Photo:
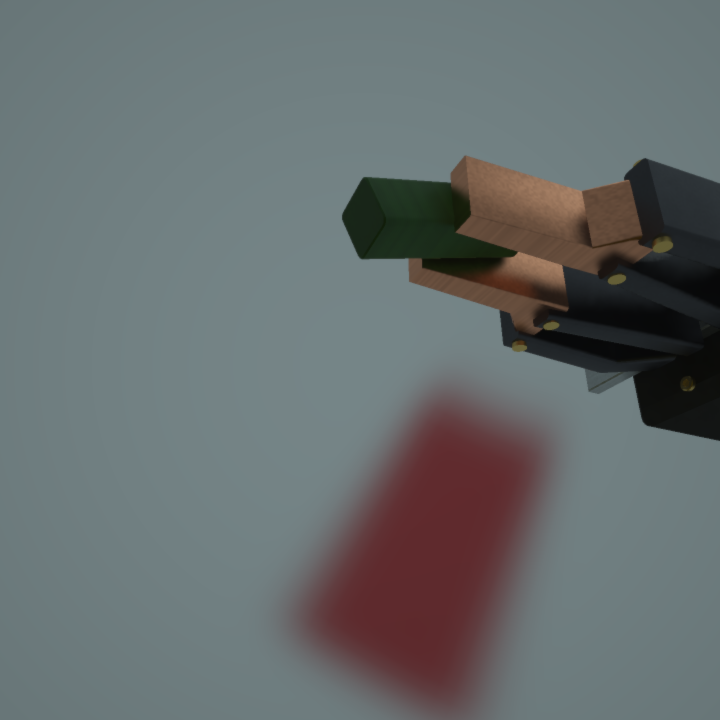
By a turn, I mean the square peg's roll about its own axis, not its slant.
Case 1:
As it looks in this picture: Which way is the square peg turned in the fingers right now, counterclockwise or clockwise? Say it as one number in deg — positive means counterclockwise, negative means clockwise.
+7

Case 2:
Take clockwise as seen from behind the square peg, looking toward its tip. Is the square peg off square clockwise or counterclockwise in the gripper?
Clockwise
